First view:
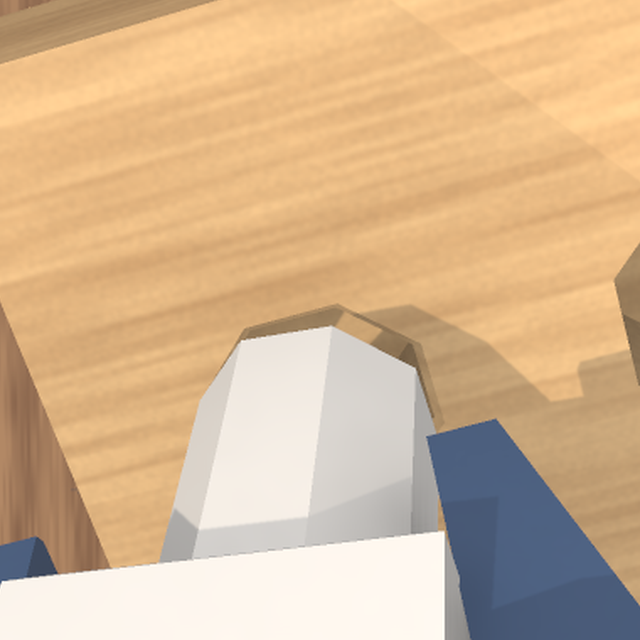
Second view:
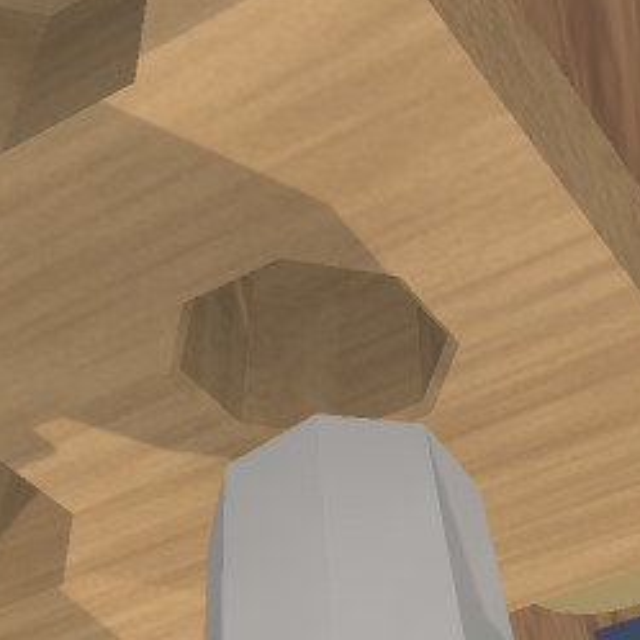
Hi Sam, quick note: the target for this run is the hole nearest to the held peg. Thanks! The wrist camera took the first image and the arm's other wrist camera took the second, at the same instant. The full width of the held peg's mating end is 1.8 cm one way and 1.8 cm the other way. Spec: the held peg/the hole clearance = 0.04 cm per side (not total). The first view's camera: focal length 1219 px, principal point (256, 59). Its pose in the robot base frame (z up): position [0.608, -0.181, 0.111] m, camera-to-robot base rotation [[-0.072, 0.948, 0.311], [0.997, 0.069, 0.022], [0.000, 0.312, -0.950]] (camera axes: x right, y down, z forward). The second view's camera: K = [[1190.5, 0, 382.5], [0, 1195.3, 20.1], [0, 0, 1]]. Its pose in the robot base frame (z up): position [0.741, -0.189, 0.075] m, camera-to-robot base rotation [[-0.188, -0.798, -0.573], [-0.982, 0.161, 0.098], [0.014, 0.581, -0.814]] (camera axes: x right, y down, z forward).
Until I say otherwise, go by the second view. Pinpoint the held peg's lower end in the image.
(343, 517)

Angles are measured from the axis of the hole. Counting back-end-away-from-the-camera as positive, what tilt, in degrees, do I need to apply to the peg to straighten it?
10.7 degrees

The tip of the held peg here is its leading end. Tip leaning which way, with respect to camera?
Away from the camera.

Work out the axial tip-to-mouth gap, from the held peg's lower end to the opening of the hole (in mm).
9.3

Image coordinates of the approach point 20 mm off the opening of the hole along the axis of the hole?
(300, 631)

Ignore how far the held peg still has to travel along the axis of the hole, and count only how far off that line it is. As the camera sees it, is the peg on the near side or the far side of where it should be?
the far side

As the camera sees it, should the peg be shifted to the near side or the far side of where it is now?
the near side

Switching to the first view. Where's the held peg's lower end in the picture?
(318, 420)

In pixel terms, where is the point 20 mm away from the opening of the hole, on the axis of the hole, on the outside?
(336, 571)

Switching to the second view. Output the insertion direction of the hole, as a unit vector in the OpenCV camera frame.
[-0.01, -0.58, 0.81]

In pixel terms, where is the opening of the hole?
(312, 361)

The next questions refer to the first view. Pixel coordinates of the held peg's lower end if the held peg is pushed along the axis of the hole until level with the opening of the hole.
(313, 357)

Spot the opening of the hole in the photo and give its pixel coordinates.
(322, 412)

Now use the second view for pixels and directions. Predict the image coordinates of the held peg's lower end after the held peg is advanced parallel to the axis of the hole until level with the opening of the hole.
(345, 404)

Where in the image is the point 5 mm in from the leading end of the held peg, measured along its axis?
(349, 577)

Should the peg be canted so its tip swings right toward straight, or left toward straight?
Right

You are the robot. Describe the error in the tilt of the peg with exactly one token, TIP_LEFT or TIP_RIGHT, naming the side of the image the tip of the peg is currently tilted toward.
TIP_LEFT

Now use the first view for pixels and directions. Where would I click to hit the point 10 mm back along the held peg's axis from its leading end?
(305, 516)
